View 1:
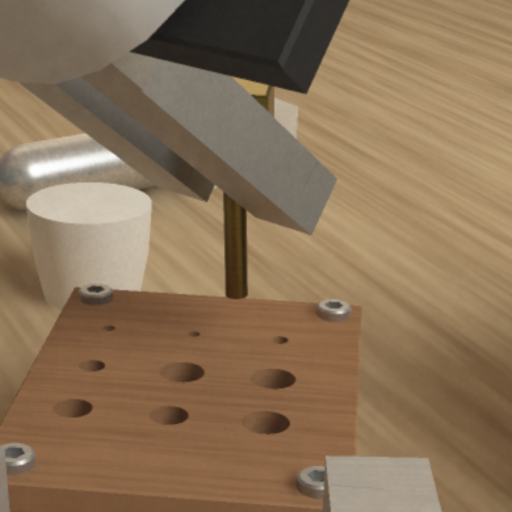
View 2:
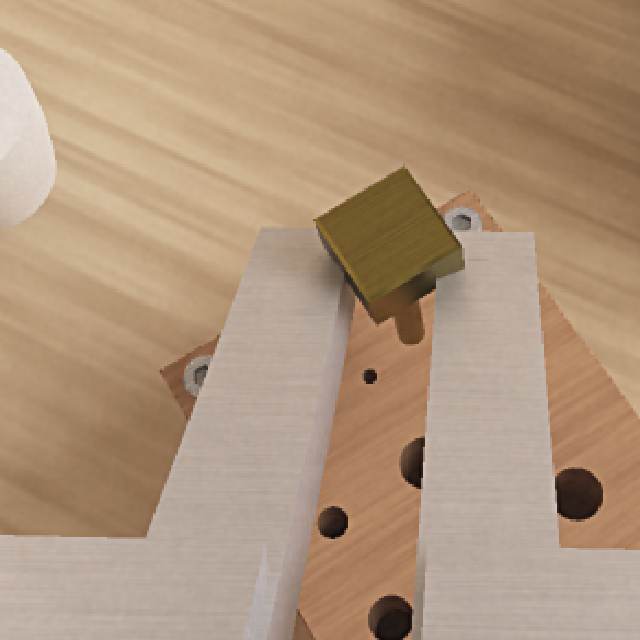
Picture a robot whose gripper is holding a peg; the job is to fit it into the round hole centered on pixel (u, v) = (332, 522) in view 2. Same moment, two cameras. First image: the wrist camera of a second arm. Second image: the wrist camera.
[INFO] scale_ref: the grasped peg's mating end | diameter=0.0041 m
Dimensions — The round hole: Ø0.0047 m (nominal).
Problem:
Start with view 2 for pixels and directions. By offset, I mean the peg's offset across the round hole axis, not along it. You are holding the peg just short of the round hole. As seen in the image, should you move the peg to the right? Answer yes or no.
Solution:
No

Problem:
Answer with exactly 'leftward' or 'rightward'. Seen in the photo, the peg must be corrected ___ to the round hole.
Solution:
leftward

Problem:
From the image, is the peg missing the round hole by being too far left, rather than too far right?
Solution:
No

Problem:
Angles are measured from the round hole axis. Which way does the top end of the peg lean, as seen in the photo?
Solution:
Left

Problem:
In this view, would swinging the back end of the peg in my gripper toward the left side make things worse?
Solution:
Yes

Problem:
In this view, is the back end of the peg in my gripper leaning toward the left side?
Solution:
Yes

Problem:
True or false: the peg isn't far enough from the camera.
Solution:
False
